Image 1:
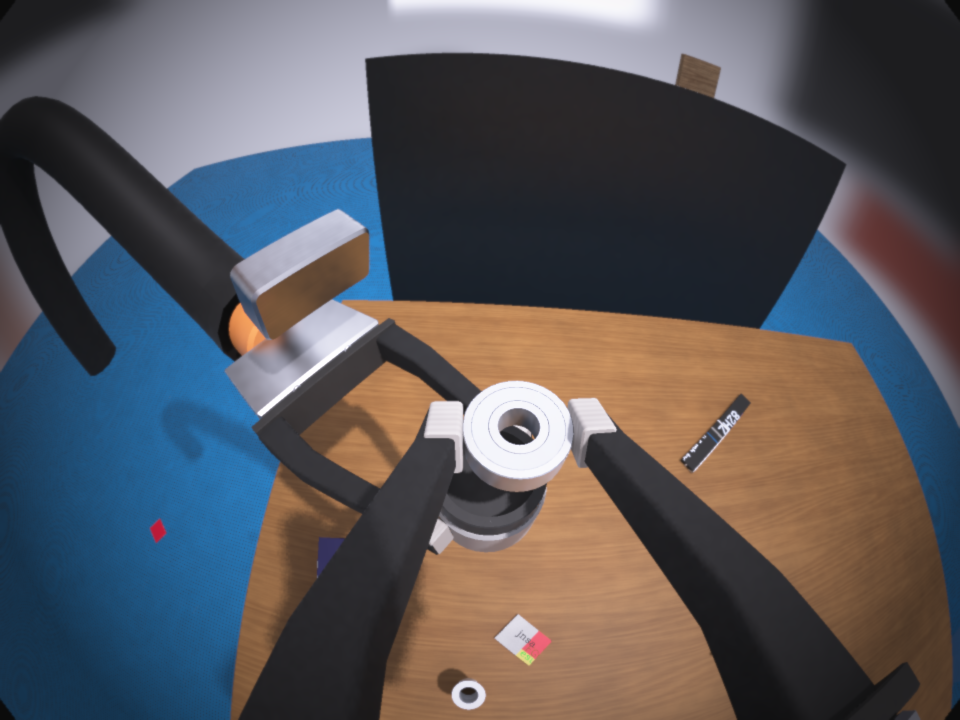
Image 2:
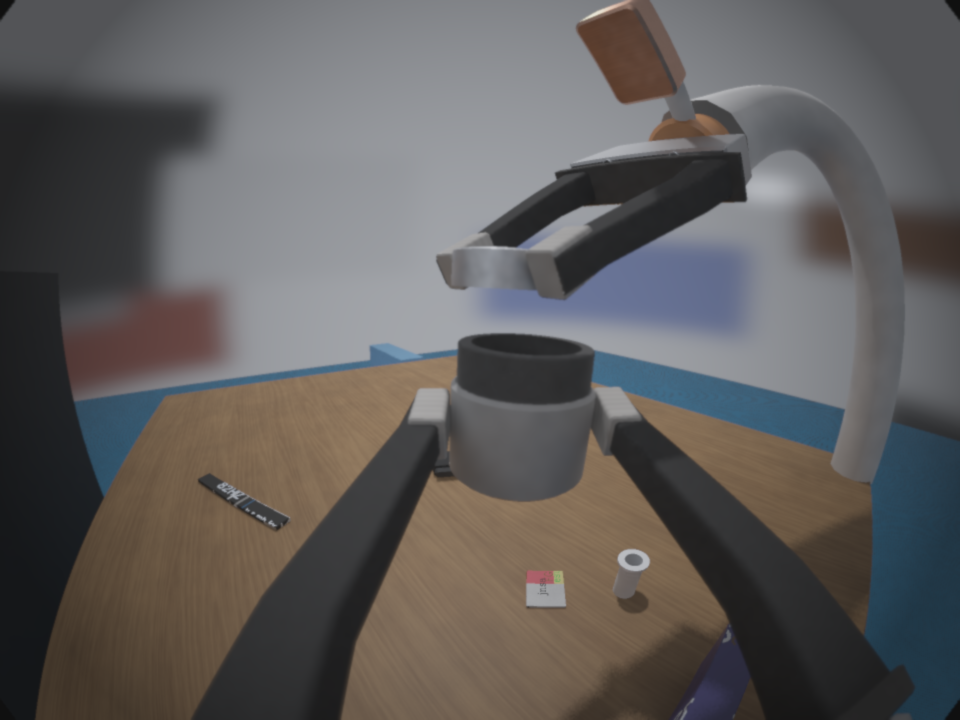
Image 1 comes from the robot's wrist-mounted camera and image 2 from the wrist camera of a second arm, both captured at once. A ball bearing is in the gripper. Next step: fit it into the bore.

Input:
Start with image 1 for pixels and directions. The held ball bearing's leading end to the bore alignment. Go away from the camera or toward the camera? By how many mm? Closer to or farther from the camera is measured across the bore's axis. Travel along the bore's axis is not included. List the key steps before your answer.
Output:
Image 1: leading end at (515, 442), bore at (489, 470)
Image 2: leading end at (505, 287), bore at (526, 343)
Let g be the gap along the axis, d the offset away from image 1's camera, and s the offset to the right in image 1
s ≈ 6.7 mm
In image 1 it looks 8.6 mm out along the axis: 0.37 g + 0.92 d - 0.07 s = 8.6
In image 2 it looks 15.1 mm out along the axis: 0.99 g - 0.1 d + 0.14 s = 15.1
Solving: g = 14.7 mm, d = 3.9 mm
Answer: toward, 3.9 mm
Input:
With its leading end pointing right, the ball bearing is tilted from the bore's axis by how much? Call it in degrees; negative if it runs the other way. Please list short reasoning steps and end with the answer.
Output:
Leading end at (515, 442)
10 mm back along its center line: (519, 425)
If it were straight, that would be at (519, 425)
The difference has a component of 0.0 px left
At about 3.8 px/mm, that's 0.0 / 3.8 = 0.0 mm
Its rear end leans asin(0.0 / 10) = 0° that way
Answer: 0
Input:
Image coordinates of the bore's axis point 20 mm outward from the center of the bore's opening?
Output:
(491, 443)
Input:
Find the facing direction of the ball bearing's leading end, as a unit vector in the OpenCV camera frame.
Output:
[-0.01, 0.63, 0.77]
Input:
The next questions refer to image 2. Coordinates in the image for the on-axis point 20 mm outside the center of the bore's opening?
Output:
(531, 270)
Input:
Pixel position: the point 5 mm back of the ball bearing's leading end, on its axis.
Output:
(506, 269)
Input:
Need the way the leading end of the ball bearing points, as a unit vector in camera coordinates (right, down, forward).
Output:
[-0.05, 0.97, 0.22]
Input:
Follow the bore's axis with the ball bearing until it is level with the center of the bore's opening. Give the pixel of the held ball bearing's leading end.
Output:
(502, 339)
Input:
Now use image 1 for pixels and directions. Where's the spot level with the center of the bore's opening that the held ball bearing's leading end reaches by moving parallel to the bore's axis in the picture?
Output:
(511, 463)
